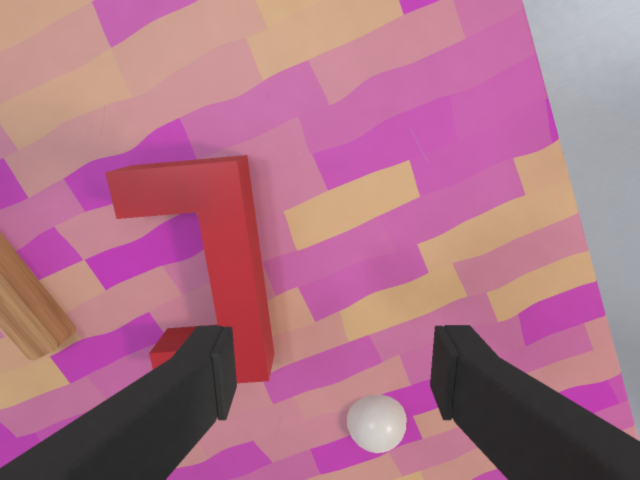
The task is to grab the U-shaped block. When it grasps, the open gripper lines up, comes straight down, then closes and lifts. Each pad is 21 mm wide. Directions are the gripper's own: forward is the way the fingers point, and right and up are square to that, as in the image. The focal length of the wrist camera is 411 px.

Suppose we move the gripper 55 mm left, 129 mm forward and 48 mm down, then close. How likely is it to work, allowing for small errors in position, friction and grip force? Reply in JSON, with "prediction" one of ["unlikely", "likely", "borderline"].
{"prediction": "likely"}
